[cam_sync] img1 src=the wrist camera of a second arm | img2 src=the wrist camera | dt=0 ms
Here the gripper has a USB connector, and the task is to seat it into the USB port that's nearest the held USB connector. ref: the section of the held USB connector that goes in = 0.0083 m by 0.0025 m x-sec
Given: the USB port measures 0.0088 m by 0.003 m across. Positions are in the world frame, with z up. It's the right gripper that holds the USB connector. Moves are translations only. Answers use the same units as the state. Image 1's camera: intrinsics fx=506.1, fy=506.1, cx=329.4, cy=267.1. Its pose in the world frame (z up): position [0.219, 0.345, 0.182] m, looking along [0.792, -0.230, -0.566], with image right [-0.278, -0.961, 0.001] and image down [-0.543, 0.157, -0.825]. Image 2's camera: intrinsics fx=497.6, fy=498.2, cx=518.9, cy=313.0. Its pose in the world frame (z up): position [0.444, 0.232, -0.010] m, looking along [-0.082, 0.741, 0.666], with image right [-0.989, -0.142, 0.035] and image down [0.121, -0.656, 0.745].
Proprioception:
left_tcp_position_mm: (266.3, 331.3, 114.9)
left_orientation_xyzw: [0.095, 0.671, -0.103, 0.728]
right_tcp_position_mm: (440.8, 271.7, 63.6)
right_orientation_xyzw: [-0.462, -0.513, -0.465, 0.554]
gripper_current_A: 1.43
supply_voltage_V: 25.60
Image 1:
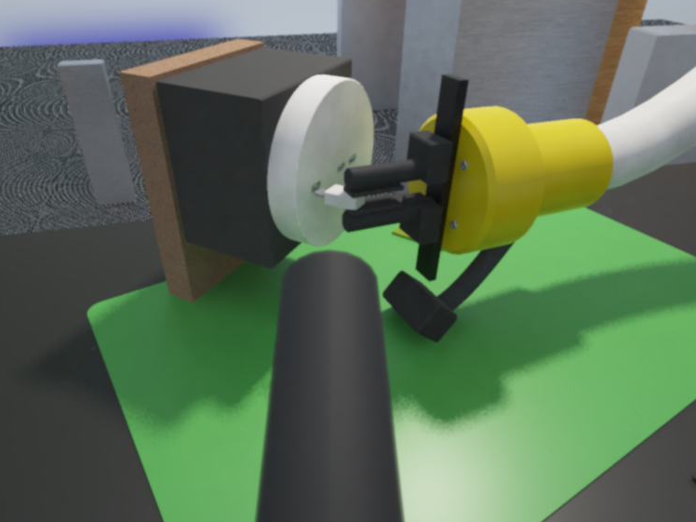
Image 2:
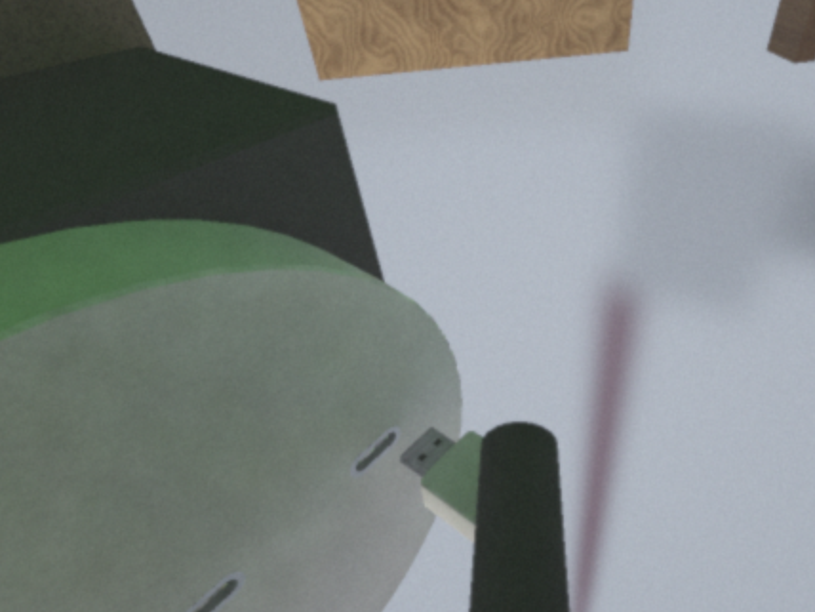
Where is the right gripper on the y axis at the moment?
271.7
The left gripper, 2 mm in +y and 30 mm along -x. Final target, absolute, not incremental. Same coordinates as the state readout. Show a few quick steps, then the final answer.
Now at (266.3, 331.3, 114.9)
Move by (-30.0, 2.0, 0.0)
x: 266.3 - 30.0 = 236.3
y: 331.3 + 2.0 = 333.3
z: 114.9 + 0.0 = 114.9
=> (236.3, 333.3, 114.9)
